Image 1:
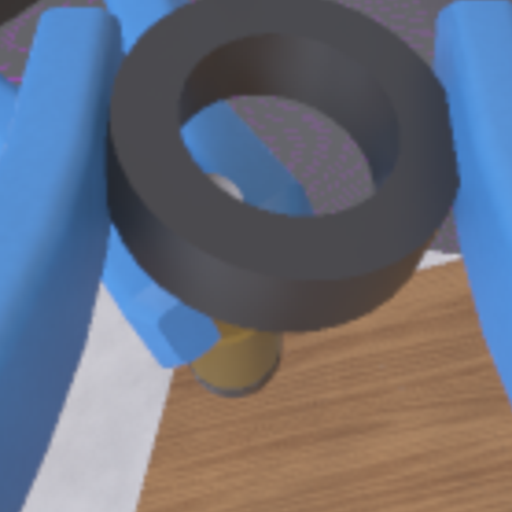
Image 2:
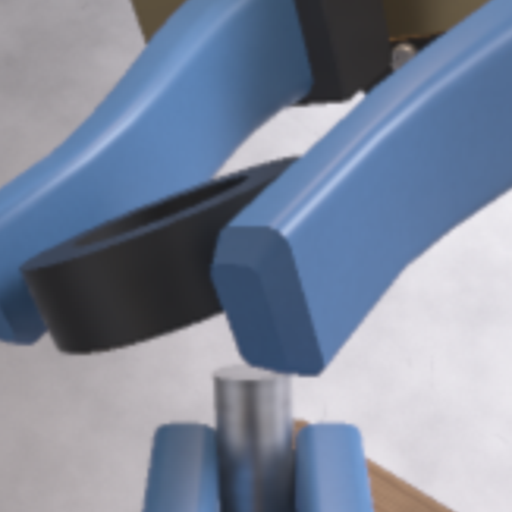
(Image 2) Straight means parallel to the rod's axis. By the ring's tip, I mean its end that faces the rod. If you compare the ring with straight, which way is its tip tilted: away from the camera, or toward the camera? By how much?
Away from the camera, 4 degrees
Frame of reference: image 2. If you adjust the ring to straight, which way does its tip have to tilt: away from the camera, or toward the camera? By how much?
Toward the camera, 4 degrees
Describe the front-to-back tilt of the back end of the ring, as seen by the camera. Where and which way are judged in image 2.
Leaning toward the camera
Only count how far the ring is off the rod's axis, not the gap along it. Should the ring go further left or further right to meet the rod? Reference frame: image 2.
right
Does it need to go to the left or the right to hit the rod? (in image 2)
right
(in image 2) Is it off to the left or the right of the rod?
left
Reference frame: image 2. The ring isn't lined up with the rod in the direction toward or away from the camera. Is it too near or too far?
Too far
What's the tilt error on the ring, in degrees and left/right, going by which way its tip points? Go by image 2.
18° right
